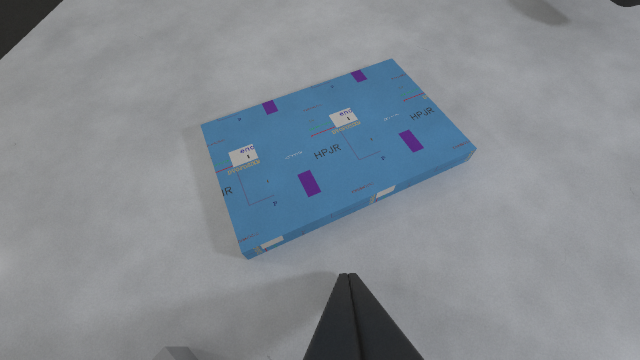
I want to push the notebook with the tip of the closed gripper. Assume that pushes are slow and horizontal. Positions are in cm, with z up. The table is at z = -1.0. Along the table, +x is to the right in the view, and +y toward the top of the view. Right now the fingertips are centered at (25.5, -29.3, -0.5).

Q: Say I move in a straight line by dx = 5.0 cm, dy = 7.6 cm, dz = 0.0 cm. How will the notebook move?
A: It slides, and turns counterclockwise by about 10° (seen from above).
